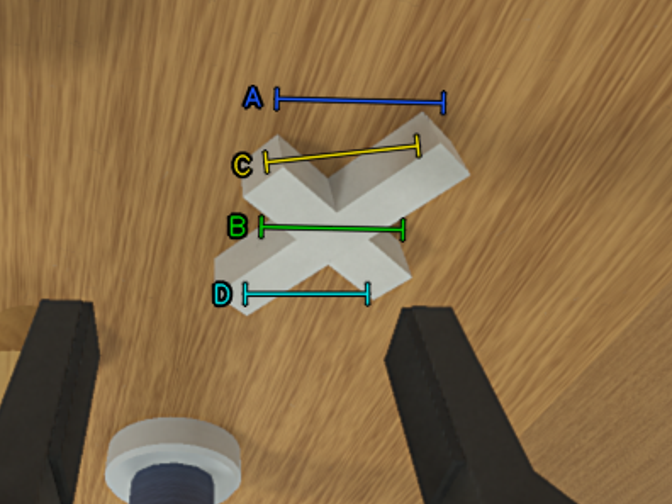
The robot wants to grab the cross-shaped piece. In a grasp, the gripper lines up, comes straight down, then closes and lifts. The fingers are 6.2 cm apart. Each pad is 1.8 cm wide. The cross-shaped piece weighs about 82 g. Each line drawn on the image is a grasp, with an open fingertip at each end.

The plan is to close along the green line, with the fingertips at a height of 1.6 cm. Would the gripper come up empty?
No.
